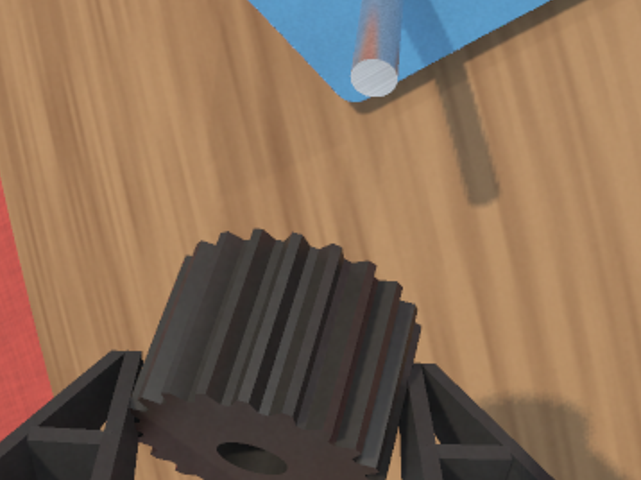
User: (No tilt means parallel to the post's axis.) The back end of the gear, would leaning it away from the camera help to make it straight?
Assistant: No
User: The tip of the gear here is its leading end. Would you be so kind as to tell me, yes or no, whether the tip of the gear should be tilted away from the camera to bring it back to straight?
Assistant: Yes
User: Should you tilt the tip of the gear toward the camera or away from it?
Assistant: away
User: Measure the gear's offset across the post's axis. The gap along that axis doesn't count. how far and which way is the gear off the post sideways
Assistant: 5 mm left
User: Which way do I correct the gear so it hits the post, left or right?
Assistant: right
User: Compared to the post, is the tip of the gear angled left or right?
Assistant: Right.
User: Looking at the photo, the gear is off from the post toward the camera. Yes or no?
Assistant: Yes
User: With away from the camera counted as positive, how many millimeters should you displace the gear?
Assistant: 2 mm
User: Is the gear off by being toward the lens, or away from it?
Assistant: Toward the lens, 2 mm.
